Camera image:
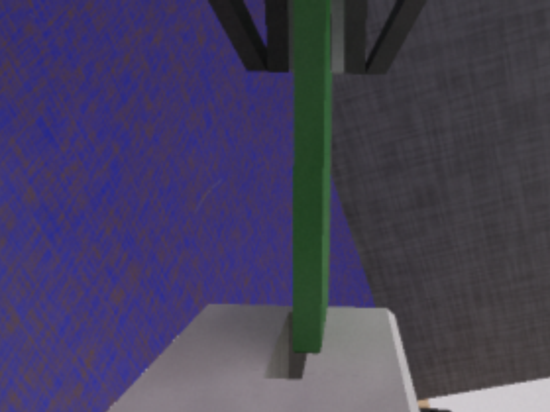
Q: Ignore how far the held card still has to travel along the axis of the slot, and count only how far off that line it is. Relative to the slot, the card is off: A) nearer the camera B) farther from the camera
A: B

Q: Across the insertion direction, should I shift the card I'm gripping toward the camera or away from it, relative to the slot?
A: I should shift it toward the camera.

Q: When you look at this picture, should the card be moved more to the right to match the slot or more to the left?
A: left
